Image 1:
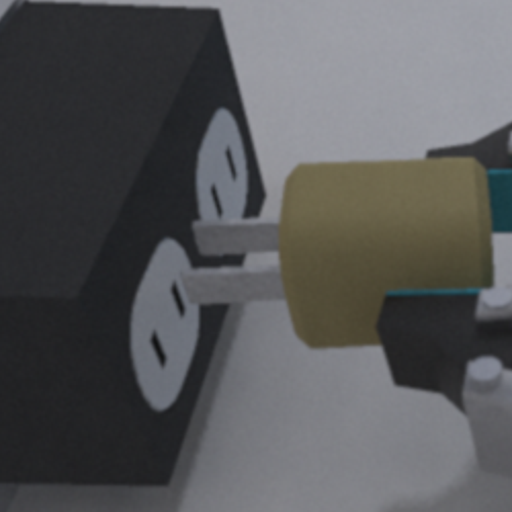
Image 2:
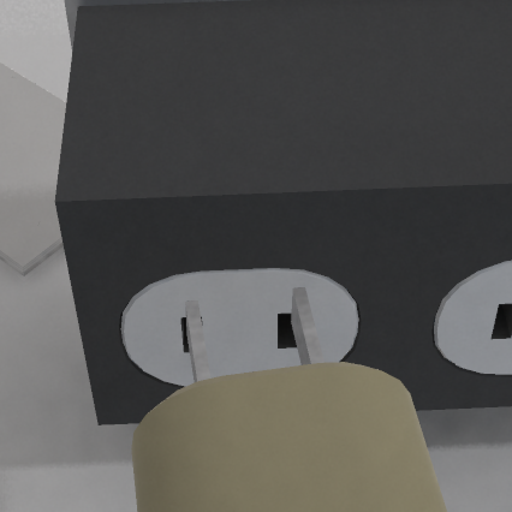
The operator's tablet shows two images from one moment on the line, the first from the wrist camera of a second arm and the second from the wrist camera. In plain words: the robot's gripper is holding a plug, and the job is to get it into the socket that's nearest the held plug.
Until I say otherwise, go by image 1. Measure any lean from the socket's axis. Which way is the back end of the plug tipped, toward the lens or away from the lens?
Away from the lens

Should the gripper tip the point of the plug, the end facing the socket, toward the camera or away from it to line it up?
Away from it

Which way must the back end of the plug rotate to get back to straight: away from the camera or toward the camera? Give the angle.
Toward the camera, 5°

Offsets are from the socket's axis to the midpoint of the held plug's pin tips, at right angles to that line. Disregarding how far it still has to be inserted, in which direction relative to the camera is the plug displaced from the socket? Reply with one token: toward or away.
toward

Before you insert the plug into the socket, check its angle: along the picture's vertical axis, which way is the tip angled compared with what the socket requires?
Down

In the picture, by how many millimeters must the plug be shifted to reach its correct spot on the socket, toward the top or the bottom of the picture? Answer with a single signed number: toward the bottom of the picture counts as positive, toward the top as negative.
+11 mm
